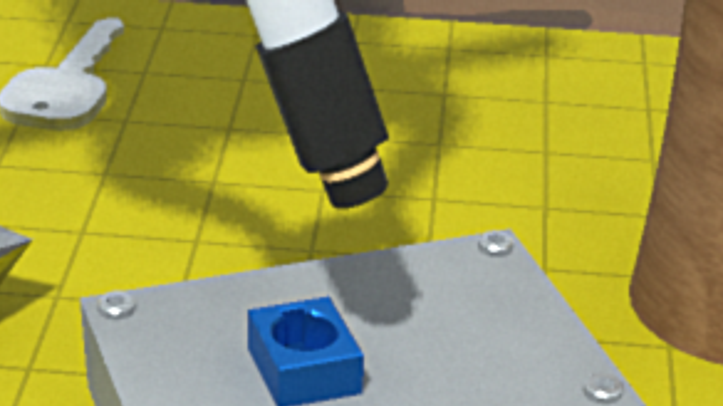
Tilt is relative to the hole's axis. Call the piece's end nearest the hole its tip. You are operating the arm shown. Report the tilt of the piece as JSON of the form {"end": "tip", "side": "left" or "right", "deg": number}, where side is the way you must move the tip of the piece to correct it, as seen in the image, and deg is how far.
{"end": "tip", "side": "left", "deg": 22}

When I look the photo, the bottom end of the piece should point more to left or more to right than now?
left

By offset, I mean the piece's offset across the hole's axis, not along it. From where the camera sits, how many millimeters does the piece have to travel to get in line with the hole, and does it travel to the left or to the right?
8 mm, to the left

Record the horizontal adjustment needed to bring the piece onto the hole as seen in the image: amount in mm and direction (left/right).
8 mm left

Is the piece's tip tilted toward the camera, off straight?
Yes.

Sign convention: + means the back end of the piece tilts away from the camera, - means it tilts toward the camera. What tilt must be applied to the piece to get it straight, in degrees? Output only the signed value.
-10

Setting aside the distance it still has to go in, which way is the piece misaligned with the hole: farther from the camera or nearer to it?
Nearer
